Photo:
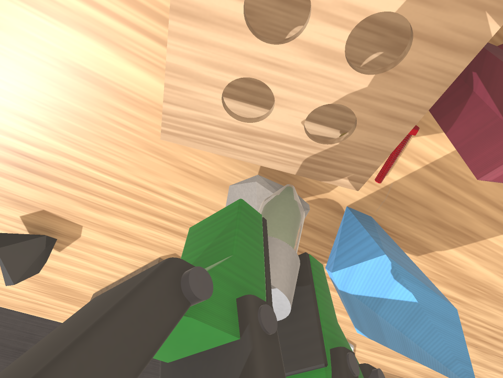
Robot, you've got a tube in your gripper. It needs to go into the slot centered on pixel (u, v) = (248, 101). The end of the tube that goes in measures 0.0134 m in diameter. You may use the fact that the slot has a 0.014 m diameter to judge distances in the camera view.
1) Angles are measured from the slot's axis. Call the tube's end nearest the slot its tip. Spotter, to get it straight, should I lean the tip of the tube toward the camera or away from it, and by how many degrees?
Toward the camera, 11°
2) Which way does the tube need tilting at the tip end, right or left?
Left
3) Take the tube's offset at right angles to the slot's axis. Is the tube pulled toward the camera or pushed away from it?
pushed
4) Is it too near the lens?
No
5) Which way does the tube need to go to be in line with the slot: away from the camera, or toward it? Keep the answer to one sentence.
It needs to go toward the camera.
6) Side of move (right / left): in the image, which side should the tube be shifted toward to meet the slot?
Left
